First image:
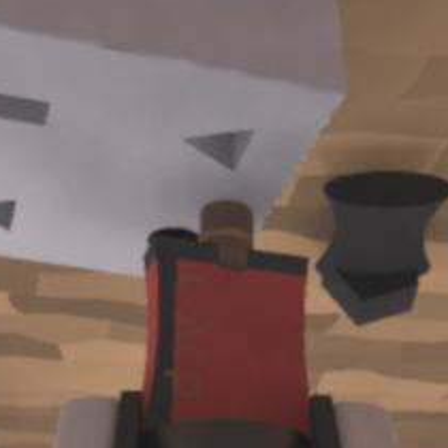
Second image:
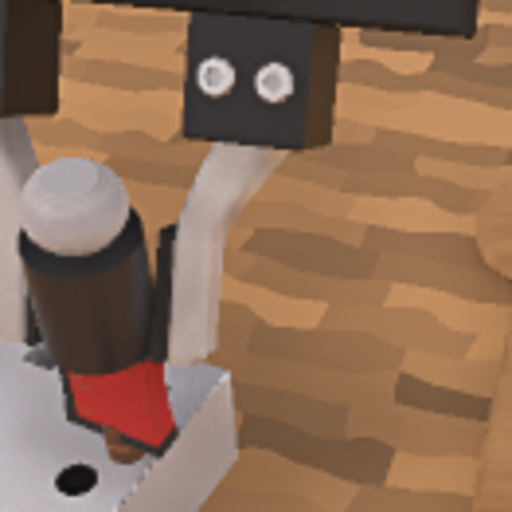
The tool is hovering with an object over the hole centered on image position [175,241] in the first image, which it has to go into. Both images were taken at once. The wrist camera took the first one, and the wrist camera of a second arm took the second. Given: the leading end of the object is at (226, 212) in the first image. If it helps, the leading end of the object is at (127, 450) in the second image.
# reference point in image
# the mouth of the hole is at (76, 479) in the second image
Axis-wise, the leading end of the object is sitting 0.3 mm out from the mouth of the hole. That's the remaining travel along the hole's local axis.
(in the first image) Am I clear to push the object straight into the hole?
No. Tilt the object's rear end 3 degrees to the near side, pivoting on its leading end. Shift the object 6.2 mm left and 7.5 mm to the far side. Then push it straight in.
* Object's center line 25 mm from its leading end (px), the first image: (225, 423)
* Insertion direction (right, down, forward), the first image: [0.01, -0.79, 0.61]
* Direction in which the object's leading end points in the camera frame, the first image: [0.01, -0.83, 0.56]
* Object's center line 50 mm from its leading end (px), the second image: (75, 213)
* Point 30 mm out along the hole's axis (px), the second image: (45, 341)
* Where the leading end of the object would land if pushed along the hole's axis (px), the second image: (127, 451)
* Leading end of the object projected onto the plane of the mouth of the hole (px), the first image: (226, 210)
